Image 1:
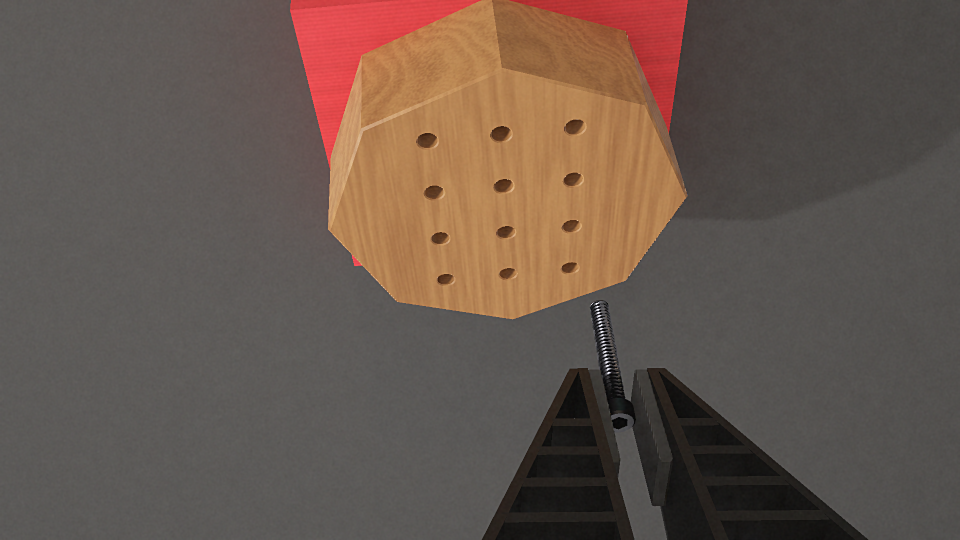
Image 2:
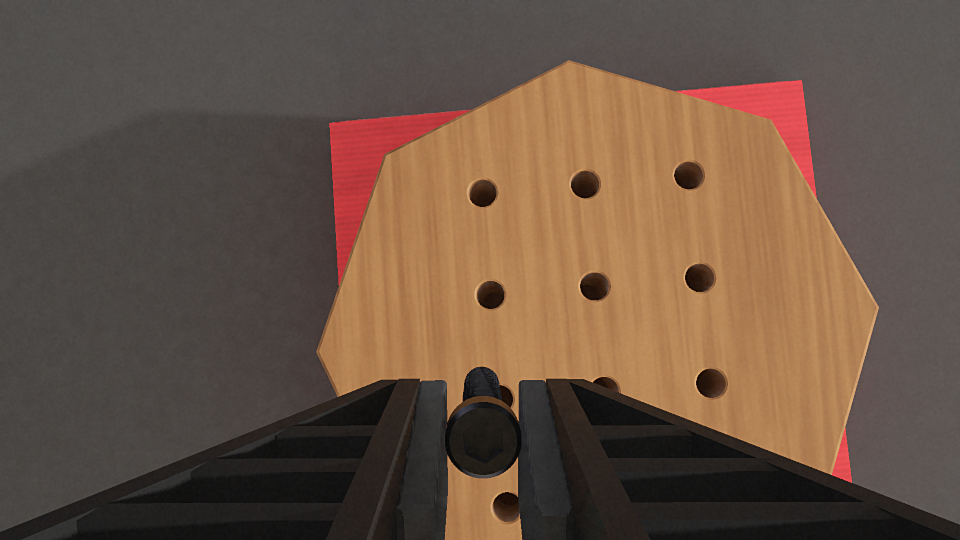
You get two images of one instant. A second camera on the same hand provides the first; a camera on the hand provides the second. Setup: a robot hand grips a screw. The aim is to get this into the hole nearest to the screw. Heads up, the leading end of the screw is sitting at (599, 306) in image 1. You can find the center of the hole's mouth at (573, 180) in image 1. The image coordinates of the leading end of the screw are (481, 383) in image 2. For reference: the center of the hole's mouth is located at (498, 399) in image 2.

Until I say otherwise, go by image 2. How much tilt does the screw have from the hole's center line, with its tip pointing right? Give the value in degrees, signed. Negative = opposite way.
-3.3

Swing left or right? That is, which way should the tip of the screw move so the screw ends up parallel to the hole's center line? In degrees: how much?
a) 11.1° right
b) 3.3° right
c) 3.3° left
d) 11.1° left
b
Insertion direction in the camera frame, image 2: [0.06, 0.12, 0.99]
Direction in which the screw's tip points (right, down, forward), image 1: [-0.02, -0.67, 0.74]
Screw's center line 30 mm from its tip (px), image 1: (618, 422)
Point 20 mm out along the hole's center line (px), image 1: (586, 247)
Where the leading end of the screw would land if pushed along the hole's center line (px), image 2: (493, 382)

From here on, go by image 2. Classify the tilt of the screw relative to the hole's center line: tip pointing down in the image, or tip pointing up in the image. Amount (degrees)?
Up, 8.7°

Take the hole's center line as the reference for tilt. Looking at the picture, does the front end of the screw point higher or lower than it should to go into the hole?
higher
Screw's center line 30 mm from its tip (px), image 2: (483, 441)

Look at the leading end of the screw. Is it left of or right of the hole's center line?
Left

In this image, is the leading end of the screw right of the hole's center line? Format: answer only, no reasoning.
No
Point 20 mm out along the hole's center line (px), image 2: (493, 402)
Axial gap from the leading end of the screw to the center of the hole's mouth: 33.8 mm
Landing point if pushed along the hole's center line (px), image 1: (575, 187)

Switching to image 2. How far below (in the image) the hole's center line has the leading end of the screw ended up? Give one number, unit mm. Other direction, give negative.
-2.4

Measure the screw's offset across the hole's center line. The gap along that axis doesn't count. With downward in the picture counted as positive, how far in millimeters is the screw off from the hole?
-2.4 mm
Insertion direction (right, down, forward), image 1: [-0.08, -0.77, 0.63]
